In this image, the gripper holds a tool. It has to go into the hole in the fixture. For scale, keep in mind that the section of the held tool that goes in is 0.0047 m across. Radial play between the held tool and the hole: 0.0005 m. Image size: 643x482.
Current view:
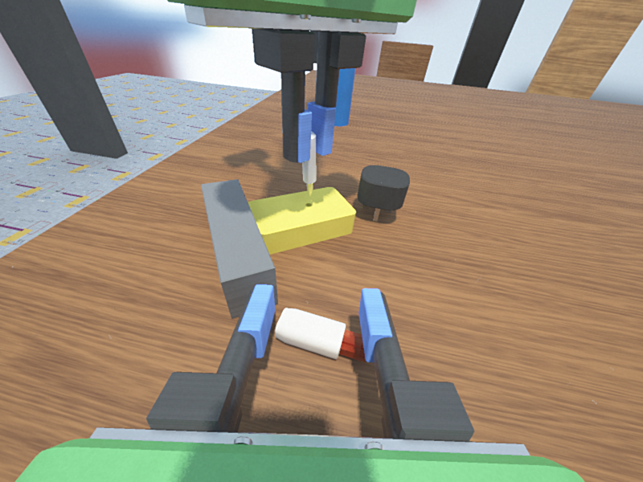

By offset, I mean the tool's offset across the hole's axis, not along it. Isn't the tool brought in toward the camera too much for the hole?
Yes
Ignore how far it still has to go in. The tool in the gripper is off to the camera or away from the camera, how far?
To the camera, 4.7 mm.
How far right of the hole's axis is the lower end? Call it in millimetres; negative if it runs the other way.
0.8
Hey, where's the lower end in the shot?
[310, 195]
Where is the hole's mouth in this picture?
[308, 204]
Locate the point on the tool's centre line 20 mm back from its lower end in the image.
[309, 174]
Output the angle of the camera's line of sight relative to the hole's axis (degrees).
57°
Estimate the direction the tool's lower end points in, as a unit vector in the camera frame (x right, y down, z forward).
[-0.01, 0.66, 0.75]
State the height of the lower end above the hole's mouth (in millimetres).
11.9 mm
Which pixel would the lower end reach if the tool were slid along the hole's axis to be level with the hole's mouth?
[309, 208]
